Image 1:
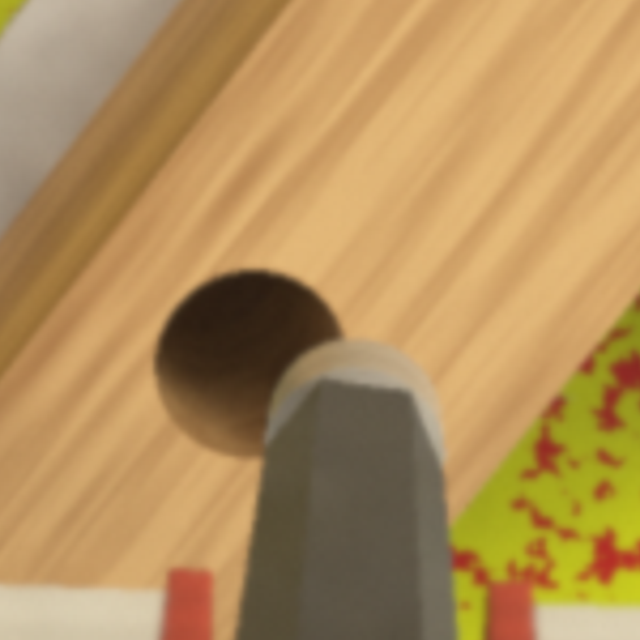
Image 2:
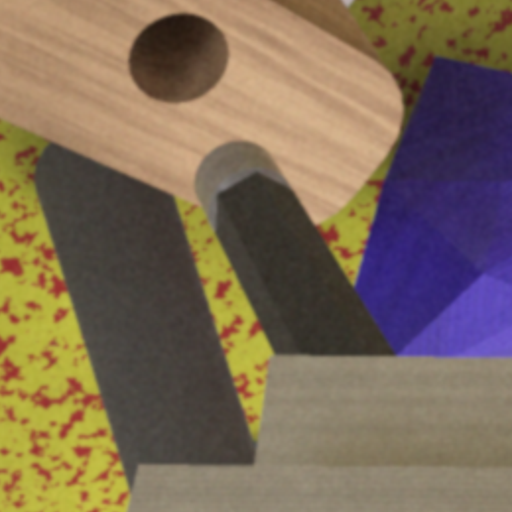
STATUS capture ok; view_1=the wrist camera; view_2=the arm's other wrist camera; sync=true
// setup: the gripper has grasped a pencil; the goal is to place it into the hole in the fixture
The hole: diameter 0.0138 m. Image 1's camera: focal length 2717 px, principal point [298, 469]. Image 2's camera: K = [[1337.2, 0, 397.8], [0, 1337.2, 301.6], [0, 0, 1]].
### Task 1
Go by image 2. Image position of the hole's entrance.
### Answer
[179, 59]
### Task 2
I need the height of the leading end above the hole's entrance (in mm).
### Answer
22.6
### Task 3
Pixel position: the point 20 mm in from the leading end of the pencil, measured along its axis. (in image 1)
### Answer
[352, 508]
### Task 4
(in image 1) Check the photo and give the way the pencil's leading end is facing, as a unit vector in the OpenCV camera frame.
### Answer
[0.03, -0.27, 0.96]
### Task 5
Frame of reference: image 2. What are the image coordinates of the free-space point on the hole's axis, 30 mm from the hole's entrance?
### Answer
[234, 183]
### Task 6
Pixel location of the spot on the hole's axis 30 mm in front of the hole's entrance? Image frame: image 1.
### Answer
[299, 479]
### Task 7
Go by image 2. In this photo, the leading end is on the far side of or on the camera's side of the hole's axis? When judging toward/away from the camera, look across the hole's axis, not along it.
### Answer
Far side
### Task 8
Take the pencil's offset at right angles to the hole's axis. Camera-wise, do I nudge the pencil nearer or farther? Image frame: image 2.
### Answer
nearer
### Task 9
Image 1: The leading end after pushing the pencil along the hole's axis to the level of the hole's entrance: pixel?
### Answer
[313, 339]
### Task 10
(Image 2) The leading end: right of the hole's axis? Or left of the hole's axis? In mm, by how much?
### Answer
0.4 mm right
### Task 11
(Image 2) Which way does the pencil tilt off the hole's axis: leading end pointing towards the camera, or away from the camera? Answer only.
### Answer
Away
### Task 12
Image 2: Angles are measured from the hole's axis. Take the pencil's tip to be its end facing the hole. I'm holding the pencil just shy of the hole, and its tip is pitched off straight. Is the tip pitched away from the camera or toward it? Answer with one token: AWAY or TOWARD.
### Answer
AWAY
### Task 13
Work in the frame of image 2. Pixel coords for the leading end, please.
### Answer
[234, 176]
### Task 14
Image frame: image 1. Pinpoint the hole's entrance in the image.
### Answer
[251, 364]
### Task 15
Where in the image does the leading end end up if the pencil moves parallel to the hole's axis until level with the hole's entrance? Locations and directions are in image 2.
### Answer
[193, 85]
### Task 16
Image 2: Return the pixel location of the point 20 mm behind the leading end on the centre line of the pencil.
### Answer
[276, 252]
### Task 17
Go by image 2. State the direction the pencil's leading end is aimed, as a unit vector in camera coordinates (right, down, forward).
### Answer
[-0.34, -0.51, 0.79]
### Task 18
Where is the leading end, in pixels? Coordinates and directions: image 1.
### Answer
[355, 419]
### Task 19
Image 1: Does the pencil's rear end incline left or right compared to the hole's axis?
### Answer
Left
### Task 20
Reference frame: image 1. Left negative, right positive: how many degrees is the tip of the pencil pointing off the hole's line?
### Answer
8°
